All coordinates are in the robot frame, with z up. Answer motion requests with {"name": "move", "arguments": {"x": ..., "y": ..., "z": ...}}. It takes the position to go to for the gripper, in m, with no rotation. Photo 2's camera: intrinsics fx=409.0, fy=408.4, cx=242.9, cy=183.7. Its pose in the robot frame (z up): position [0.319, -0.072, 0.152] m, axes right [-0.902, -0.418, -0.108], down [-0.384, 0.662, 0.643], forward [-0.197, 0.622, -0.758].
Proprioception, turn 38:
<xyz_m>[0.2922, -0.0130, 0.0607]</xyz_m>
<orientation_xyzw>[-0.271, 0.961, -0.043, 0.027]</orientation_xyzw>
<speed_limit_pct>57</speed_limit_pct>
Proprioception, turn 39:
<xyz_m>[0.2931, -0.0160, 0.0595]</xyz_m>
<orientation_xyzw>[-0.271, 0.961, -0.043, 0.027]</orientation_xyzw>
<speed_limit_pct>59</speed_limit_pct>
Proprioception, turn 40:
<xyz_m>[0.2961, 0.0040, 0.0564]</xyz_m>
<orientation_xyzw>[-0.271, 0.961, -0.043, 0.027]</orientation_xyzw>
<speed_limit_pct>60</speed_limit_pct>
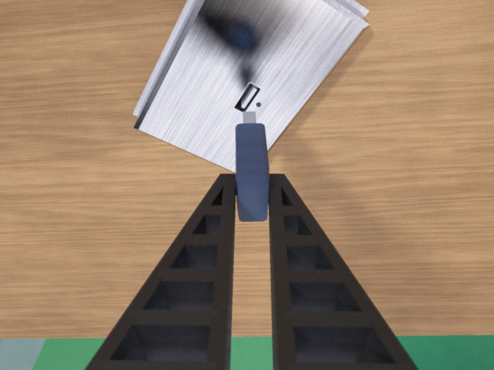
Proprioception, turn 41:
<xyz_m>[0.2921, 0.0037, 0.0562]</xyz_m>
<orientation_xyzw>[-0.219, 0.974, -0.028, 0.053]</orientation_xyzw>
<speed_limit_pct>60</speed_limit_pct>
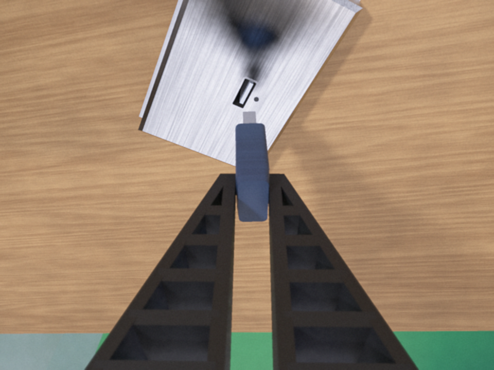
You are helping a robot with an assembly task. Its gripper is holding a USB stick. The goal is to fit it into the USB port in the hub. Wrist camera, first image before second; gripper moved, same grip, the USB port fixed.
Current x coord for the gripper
0.2921 m
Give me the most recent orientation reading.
[-0.219, 0.974, -0.028, 0.053]
